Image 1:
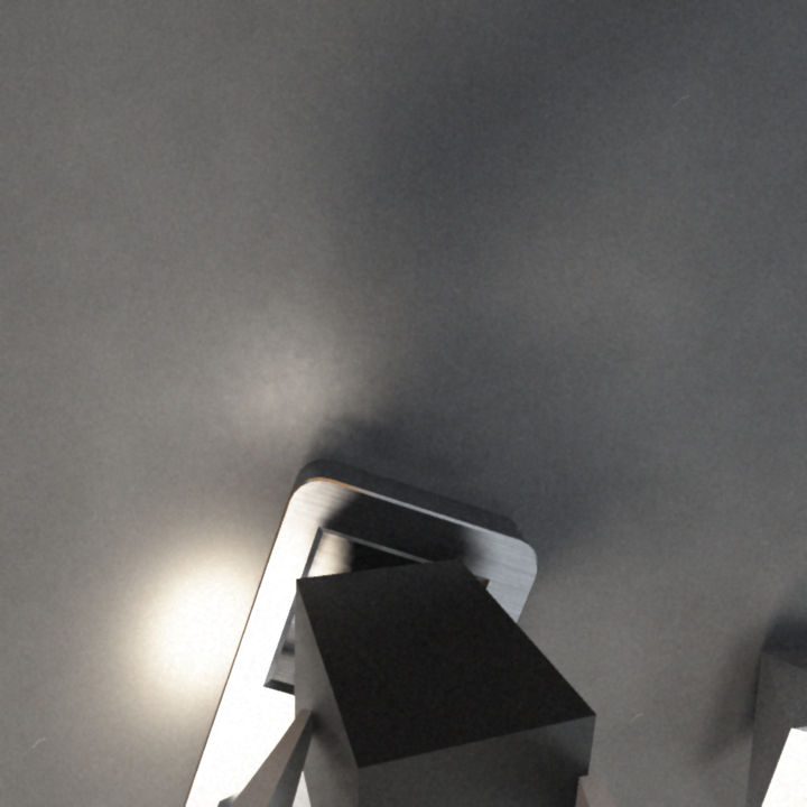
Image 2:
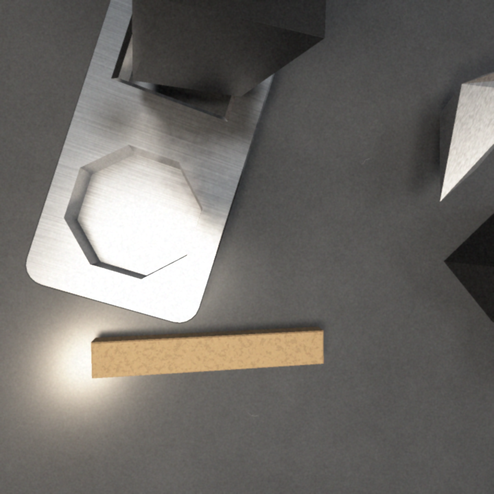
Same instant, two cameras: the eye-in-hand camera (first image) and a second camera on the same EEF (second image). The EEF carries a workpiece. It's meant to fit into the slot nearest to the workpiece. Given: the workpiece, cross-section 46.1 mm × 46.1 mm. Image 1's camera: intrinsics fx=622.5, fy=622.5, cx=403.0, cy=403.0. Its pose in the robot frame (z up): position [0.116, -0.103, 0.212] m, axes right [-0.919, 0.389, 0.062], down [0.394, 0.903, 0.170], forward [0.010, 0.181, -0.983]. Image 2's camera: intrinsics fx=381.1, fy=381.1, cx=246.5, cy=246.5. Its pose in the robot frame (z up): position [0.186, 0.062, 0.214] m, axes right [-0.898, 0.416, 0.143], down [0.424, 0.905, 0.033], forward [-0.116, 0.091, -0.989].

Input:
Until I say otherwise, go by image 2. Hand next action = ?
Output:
Tilt the workpiece's tail end 15.3° left and 3.8° to the far side, pivoting on its leading end. Turn it 17.6° clockwise, as seen from its tail end. Shift the workpiece 1.3 mm to the near side. Then push it straight in.
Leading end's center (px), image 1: (377,643)
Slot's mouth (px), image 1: (375,633)
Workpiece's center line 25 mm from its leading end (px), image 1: (407,704)
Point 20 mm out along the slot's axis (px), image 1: (377,674)
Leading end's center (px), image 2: (190,31)
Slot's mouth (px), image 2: (189,43)
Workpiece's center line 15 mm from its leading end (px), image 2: (200,14)
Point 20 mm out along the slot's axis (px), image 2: (188,17)
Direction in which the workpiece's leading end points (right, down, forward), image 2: [-0.40, -0.09, 0.91]
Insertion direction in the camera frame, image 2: [-0.14, -0.03, 0.99]
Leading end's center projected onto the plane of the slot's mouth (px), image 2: (190,40)
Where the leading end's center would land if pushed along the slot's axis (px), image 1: (377,629)
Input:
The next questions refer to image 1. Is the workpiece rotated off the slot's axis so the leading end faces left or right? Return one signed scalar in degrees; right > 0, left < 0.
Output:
-15.1
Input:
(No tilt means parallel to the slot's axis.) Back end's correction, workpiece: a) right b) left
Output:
b
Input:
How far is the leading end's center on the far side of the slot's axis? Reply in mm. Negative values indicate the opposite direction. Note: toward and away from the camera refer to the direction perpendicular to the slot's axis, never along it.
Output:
-1.3
